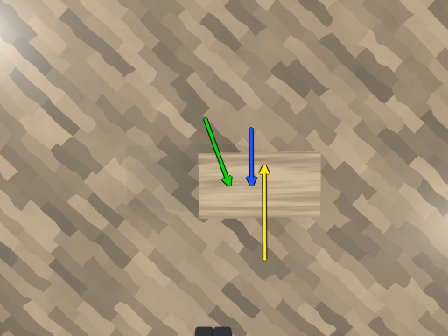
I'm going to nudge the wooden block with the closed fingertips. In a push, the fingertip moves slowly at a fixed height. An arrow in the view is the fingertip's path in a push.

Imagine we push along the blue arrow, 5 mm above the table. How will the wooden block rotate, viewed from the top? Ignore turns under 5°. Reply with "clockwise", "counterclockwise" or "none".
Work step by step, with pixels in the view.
The push goes from [251, 128] to [251, 184].
In the view, it goes mostly down.
The center of mass is at [254, 185].
The push's line passes through the center of mass.
Pushing down, through the center of mass, slides it with almost no turn.
Answer: none
